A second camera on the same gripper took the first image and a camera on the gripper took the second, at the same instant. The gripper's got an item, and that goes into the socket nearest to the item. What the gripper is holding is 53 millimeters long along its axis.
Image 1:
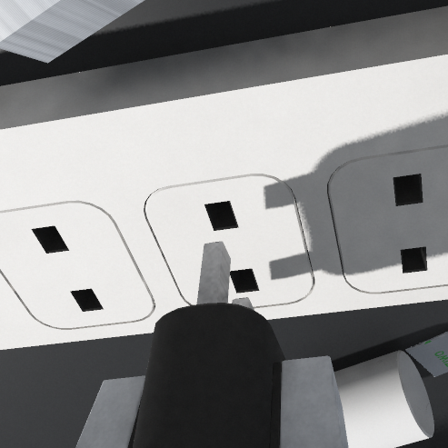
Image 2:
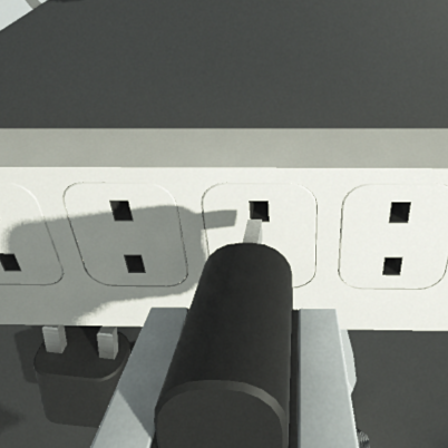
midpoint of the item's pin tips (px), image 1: (231, 278)
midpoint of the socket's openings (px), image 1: (233, 250)
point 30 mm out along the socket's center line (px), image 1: (218, 369)
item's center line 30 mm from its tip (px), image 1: (221, 427)
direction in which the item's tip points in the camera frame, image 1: [-0.01, -0.65, 0.76]
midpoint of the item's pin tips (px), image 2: (256, 260)
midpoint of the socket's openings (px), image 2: (260, 239)
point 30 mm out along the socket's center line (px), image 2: (249, 328)
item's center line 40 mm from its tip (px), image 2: (235, 393)
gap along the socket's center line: 9 mm
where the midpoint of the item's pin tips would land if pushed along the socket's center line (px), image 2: (259, 239)
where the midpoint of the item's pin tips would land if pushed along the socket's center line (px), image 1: (235, 249)

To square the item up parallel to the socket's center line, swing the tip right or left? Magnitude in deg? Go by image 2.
left, 1.3 deg

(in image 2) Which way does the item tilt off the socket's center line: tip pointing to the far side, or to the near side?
far side

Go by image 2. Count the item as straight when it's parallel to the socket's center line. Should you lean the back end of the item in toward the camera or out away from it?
away

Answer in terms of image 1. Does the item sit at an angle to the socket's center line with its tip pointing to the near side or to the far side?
near side

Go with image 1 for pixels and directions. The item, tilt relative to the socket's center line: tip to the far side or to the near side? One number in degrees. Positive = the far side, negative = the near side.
-7.8
